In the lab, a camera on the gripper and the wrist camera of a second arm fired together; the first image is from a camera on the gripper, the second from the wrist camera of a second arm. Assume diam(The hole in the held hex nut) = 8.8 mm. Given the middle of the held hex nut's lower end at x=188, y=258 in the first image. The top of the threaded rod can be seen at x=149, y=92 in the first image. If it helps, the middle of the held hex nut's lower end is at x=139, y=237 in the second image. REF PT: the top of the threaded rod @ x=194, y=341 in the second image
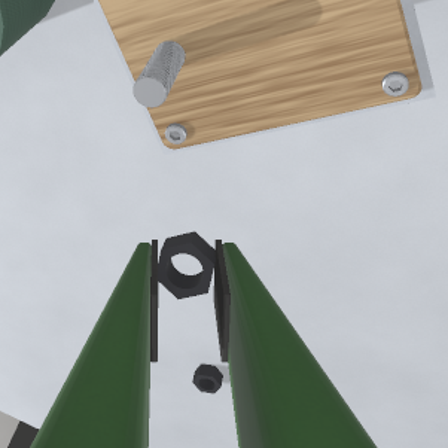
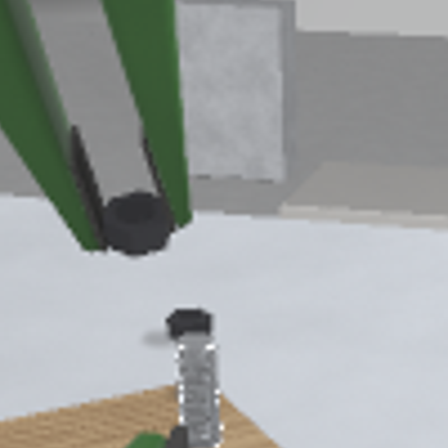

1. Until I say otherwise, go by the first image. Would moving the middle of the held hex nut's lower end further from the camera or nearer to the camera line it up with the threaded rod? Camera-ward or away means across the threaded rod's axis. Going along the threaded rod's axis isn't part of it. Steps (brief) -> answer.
The first image: leading end at x=188, y=258, threaded rod at x=149, y=92
The second image: leading end at x=139, y=237, threaded rod at x=194, y=341
Let g be the gap along the axis, d the offset away from the first image's camera, and s the offset to the right in the first image
s ≈ 22.5 mm
In the first image it looks 30.4 mm out along the axis: 0.53 g + 0.83 d - 0.13 s = 30.4
In the second image it looks 21.8 mm out along the axis: 0.92 g + 0.38 d + 0.12 s = 21.8
Solving: g = 5.7 mm, d = 36.5 mm
Answer: Nearer

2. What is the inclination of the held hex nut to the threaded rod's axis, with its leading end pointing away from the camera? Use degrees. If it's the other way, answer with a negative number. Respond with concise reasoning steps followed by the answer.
If it were straight, the held hex nut would be seen about 45° from end-on
It's seen about 27° from end-on
Its back end leans 45 - 27 = 18° nearer to the camera, so its leading end points further from the camera
Answer: 18

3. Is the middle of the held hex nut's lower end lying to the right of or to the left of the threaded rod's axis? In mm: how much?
Right, 22.5 mm
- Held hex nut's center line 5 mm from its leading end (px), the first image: x=185, y=267
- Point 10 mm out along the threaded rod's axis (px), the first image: x=136, y=115
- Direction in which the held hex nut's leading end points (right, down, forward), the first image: [0.19, -0.18, 0.97]
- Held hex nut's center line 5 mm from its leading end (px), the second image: x=136, y=218
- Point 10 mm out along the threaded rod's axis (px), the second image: x=191, y=290
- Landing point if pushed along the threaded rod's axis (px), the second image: x=140, y=264
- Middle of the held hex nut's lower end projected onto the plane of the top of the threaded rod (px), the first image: x=193, y=242
